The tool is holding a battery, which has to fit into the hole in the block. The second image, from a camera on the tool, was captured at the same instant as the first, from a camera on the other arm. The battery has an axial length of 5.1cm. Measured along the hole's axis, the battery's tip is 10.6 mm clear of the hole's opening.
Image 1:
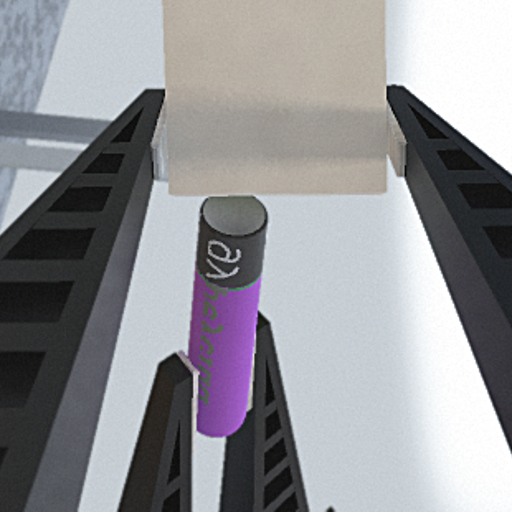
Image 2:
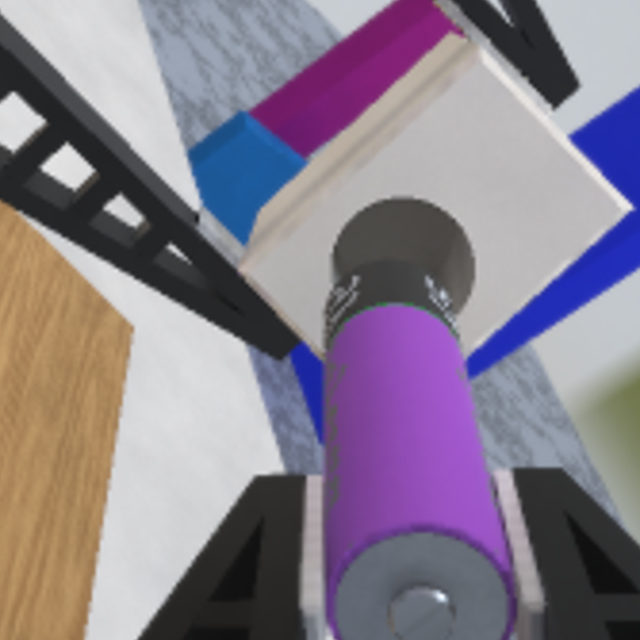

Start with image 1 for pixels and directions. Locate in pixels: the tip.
(234, 212)
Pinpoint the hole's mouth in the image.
(250, 164)
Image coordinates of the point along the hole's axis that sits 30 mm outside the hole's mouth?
(254, 305)
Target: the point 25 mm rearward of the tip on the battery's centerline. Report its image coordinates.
(224, 312)
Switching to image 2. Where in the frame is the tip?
(388, 317)
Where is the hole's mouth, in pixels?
(402, 268)
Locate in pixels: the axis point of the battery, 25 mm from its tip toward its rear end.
(401, 435)
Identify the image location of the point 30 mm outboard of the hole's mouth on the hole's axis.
(416, 336)
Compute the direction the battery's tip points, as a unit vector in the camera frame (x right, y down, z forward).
[0.05, -0.25, 0.97]
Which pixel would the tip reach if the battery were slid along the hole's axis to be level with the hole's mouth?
(385, 295)
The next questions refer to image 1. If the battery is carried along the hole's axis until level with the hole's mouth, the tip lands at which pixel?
(232, 162)
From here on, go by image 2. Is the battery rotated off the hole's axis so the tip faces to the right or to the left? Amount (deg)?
left, 1°
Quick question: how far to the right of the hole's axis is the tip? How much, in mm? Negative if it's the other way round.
-2.0
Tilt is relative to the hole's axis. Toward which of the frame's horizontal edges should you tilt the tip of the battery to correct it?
Toward the bottom edge
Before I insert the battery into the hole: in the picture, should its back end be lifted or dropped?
Lifted
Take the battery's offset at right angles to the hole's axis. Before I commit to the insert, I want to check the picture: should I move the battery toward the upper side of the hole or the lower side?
Move it toward the upper side in the picture.
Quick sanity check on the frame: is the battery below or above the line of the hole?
Below
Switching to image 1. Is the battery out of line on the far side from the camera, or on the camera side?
On the far side from the camera, 1.1 mm.
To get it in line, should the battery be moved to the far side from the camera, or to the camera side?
To the camera side, 1.1 mm.
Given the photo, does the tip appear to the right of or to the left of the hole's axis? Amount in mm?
left, 3.7 mm
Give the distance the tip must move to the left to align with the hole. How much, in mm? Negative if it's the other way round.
-3.7
